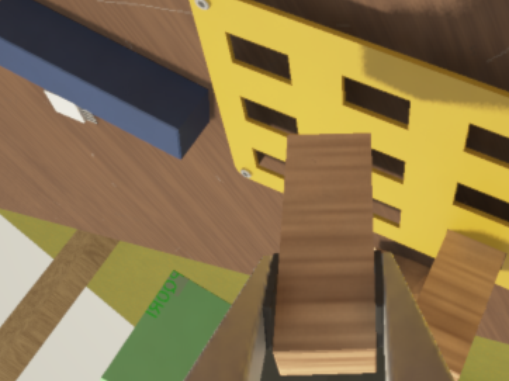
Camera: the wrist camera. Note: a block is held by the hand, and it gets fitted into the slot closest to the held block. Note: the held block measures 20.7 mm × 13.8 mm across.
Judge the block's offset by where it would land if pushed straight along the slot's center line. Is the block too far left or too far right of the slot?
left
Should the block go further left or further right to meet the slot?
right
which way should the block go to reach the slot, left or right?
right
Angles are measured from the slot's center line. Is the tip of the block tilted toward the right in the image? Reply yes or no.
no
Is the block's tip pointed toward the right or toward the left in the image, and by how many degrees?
Toward the left, 24°
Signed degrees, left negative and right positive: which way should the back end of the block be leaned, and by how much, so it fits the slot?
-24°
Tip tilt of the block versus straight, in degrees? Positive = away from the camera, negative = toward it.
+10°
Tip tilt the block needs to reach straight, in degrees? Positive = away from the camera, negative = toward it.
-10°
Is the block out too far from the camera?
No
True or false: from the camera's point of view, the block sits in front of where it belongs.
True
